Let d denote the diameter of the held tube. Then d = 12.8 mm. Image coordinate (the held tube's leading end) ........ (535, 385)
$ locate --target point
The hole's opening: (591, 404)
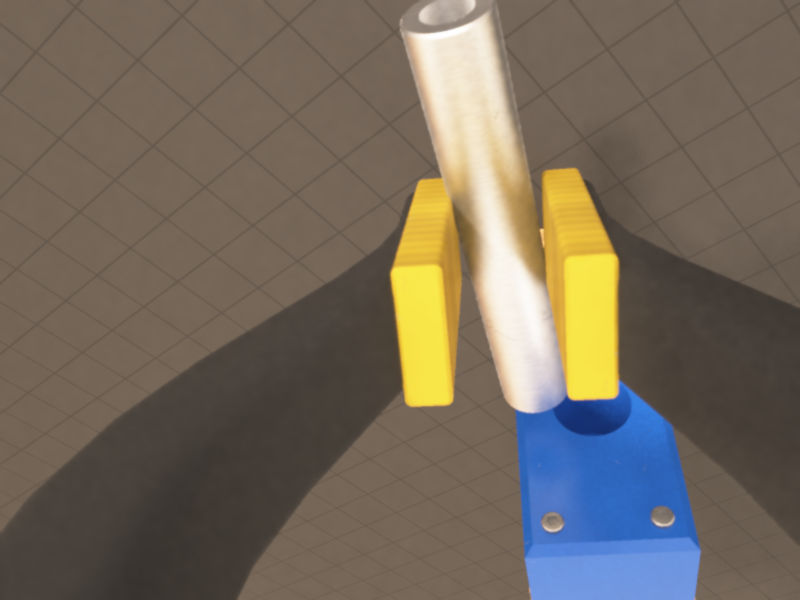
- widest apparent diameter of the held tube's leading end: 67 px
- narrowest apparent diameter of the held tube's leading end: 52 px
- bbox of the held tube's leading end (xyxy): [502, 360, 569, 412]
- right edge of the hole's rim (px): (631, 402)
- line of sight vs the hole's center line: 38°
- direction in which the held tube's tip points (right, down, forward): [0.26, 0.70, 0.67]
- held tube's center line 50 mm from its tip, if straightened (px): (511, 174)
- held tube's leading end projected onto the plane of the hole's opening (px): (540, 422)
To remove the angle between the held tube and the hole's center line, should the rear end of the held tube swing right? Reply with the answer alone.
yes
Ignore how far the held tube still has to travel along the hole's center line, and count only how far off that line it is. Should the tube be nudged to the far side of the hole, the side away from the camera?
Yes
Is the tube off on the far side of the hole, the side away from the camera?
No
